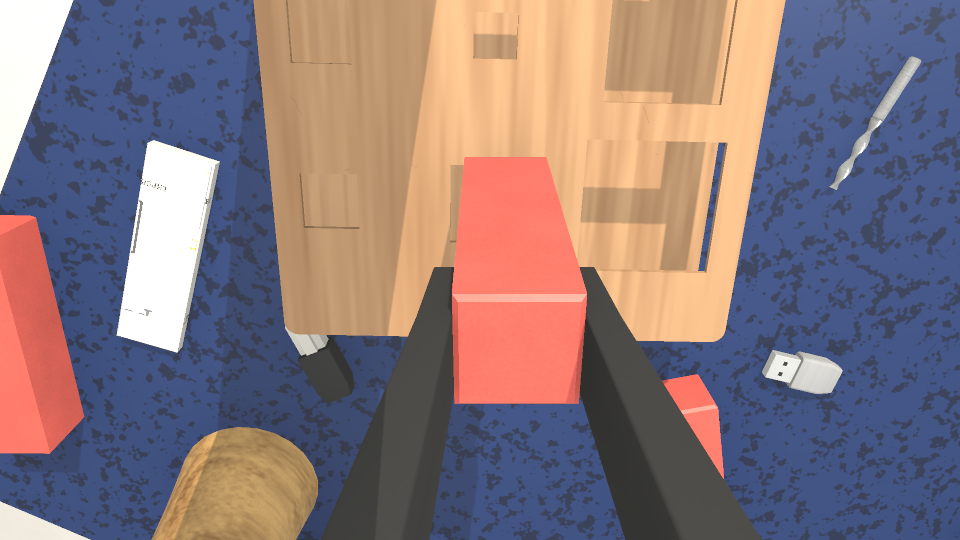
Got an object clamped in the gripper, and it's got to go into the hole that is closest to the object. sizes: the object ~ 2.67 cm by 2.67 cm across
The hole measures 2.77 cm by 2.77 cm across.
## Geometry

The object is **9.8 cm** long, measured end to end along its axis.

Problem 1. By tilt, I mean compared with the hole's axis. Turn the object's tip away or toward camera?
away
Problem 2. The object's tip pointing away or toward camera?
toward
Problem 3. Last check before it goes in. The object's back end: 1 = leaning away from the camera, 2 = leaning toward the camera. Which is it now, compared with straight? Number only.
1
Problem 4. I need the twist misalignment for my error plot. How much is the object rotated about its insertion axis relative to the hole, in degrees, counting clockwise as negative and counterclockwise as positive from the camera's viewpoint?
2°
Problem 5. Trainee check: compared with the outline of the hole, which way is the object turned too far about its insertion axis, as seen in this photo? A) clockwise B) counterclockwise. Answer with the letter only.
B
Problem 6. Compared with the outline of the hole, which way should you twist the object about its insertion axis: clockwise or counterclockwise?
Twist it clockwise.
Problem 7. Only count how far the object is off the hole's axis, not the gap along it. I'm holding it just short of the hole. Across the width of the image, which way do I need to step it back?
To the left.
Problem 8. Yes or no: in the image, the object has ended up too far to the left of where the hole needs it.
No
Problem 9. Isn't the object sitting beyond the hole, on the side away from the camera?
No
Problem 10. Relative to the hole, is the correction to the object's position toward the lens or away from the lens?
Away from the lens
